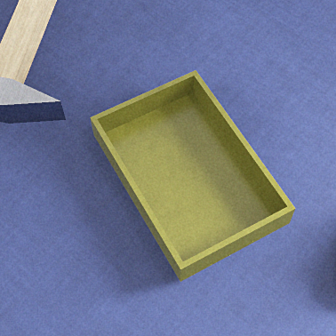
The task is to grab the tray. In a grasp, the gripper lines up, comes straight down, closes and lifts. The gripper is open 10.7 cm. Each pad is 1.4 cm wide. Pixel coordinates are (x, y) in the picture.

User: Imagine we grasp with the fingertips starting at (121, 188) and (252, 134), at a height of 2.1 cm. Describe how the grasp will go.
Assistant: It's held firmly, and lifts cleanly.
